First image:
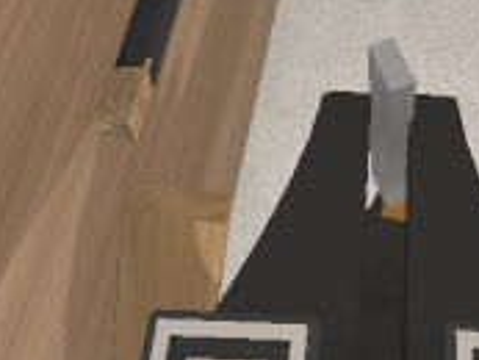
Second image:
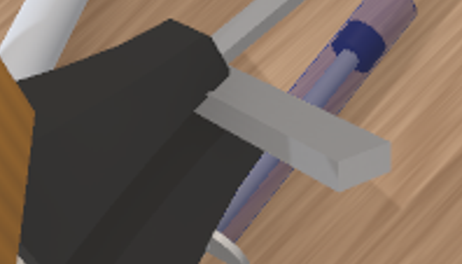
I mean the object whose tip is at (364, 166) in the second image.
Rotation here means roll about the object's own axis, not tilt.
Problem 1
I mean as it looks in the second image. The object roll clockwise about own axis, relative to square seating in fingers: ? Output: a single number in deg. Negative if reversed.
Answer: 25
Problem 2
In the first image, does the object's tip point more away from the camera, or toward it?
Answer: away
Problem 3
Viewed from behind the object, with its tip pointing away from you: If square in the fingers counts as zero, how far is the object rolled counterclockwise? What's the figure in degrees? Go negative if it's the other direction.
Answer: 25
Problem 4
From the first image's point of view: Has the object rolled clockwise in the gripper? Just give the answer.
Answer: no
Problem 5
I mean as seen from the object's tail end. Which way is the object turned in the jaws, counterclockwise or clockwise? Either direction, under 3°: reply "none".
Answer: counterclockwise
